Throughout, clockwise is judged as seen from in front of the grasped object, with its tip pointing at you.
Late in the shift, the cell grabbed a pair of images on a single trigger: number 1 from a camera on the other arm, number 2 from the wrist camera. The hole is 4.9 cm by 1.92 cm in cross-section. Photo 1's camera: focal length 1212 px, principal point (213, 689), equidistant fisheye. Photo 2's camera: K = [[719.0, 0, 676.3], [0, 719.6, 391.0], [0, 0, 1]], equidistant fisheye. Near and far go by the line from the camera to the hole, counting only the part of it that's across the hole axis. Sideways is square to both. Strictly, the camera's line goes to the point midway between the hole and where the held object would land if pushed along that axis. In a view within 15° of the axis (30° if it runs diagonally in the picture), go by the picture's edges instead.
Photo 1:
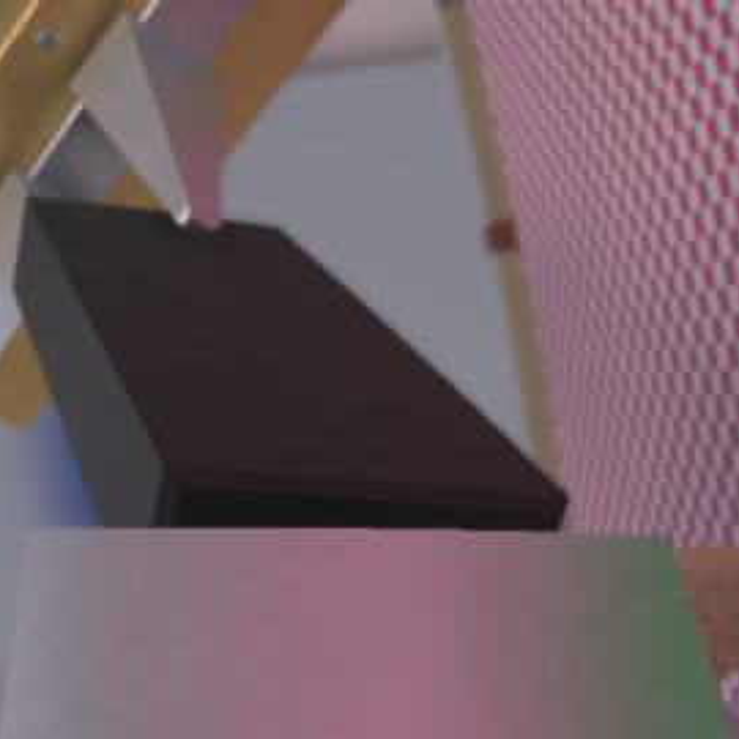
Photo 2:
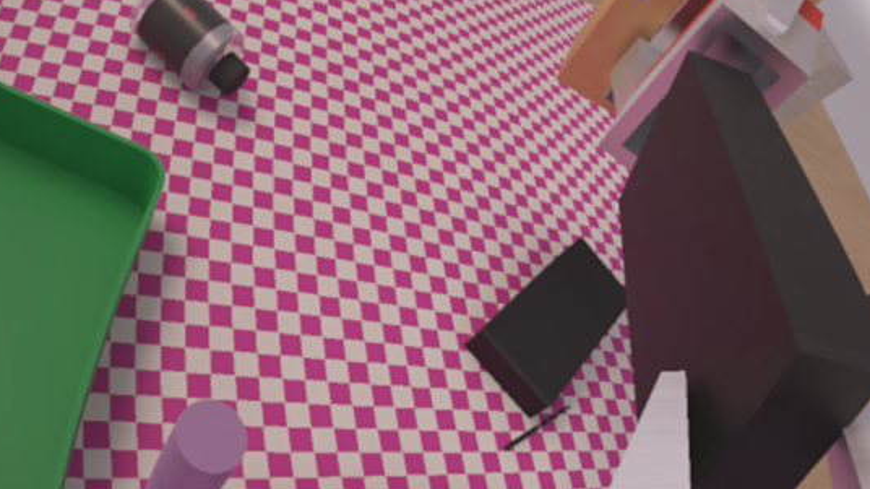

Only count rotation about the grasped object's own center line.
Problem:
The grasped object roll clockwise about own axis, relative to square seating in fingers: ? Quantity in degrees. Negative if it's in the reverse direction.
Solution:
-24
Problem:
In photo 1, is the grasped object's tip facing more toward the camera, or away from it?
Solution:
toward
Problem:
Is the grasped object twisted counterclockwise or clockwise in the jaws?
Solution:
counterclockwise
